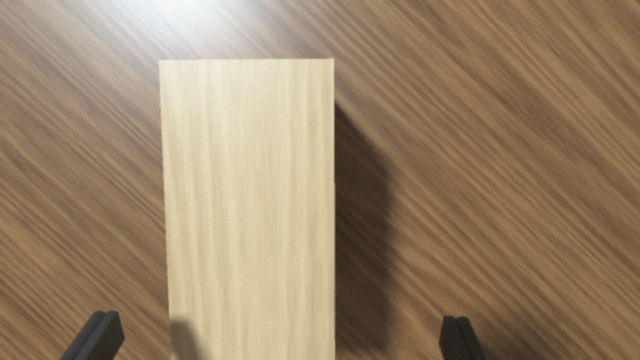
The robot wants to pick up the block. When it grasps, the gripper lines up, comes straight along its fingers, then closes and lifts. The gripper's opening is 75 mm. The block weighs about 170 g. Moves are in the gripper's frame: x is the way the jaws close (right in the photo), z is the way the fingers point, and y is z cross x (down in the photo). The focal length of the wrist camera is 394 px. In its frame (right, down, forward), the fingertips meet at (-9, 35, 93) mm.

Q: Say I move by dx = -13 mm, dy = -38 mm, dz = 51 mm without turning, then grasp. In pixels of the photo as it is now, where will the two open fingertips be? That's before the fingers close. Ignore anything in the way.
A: (133, 109) and (373, 112)

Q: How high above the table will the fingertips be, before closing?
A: 54 mm

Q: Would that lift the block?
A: Yes

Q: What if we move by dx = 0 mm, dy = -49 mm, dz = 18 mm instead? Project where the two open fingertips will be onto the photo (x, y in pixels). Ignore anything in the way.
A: (114, 99) and (450, 103)

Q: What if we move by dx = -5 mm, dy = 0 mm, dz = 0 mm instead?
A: (102, 323) and (420, 327)

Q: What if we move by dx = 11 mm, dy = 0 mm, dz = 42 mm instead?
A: (215, 228) and (440, 232)

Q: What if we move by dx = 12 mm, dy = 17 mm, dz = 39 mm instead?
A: (219, 276) and (439, 279)
